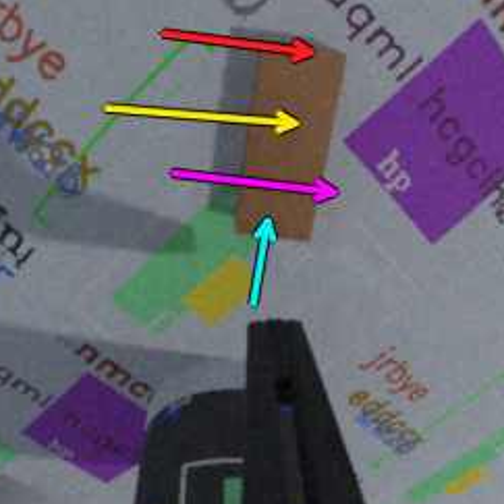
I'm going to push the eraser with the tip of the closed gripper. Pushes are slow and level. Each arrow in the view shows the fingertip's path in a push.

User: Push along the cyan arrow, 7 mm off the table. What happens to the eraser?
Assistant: It slides along with almost no turn.
